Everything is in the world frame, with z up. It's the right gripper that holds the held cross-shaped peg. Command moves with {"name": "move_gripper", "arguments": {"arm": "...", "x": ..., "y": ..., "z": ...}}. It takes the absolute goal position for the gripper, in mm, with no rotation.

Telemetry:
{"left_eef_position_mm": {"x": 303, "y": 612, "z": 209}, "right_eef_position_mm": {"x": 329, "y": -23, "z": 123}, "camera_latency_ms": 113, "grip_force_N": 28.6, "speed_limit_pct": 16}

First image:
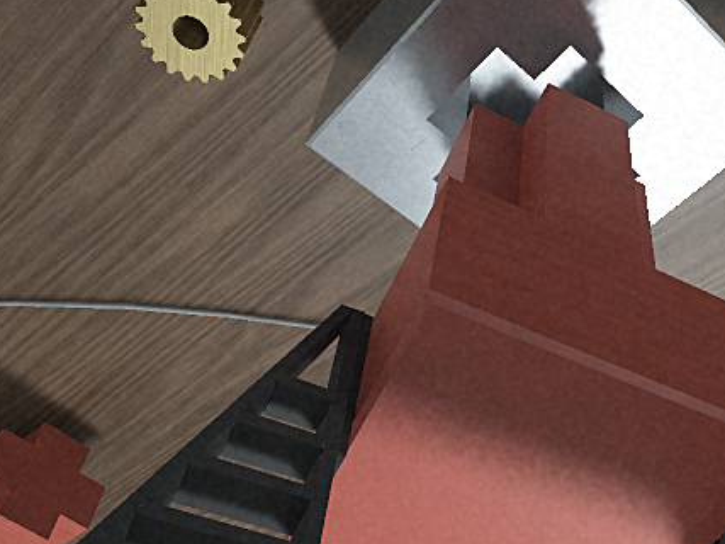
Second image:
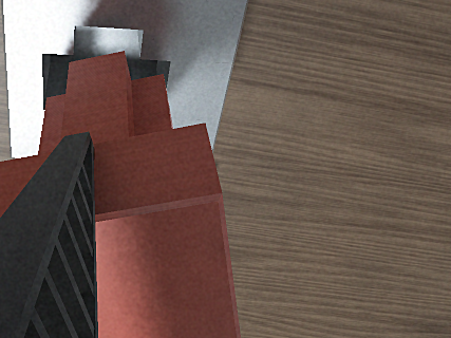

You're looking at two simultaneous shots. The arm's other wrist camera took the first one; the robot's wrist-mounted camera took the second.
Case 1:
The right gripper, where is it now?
{"x": 329, "y": -23, "z": 123}

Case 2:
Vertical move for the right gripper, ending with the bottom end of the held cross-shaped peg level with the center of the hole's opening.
{"name": "move_gripper", "arguments": {"arm": "right", "x": 329, "y": -23, "z": 108}}

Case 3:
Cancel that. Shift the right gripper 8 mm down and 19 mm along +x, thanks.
{"name": "move_gripper", "arguments": {"arm": "right", "x": 348, "y": -23, "z": 115}}
